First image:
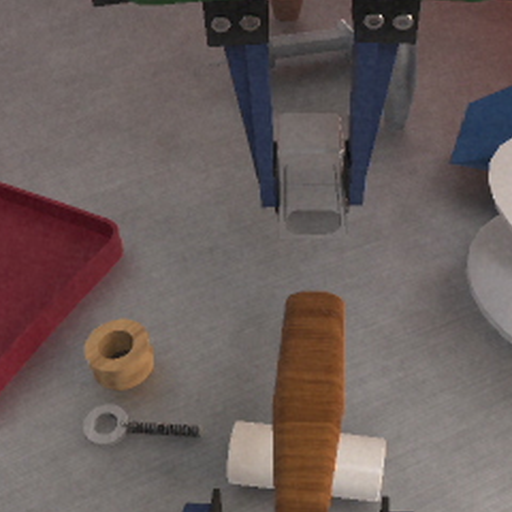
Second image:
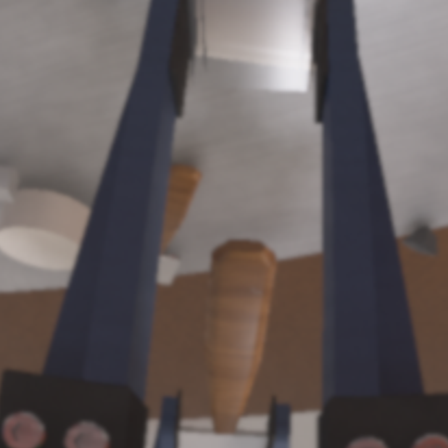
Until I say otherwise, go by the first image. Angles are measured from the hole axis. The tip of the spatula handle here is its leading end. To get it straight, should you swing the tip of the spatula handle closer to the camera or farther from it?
closer

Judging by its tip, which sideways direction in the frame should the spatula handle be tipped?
Left

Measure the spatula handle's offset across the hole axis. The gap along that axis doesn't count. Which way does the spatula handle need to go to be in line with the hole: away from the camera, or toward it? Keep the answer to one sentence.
It needs to go away from the camera.

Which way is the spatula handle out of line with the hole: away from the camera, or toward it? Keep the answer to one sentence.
It is out of line toward the camera.
